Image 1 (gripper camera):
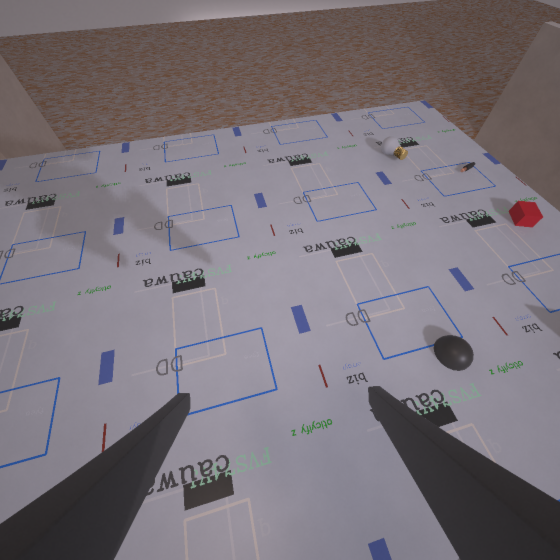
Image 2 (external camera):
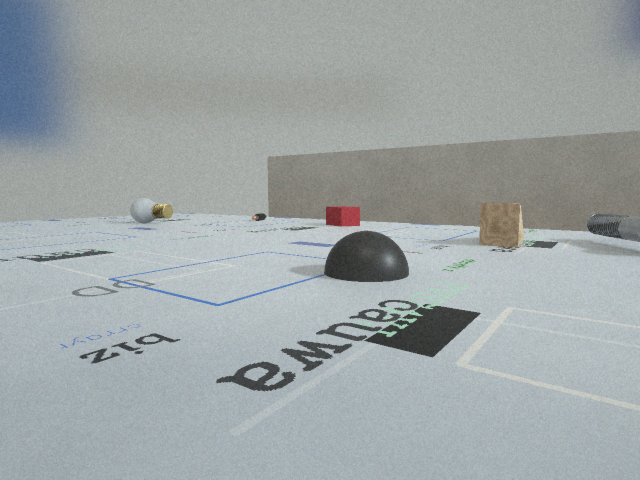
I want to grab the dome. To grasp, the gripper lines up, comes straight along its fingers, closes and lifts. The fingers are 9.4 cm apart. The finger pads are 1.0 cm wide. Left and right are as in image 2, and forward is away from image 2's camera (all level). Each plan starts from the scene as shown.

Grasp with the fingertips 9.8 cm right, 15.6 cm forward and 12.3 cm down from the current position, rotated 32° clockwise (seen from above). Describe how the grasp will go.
It slips out as the fingers close.

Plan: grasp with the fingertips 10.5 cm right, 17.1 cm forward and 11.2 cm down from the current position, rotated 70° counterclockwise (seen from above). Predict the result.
The fingers miss it, and close on air.

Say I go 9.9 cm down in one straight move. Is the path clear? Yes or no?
Yes
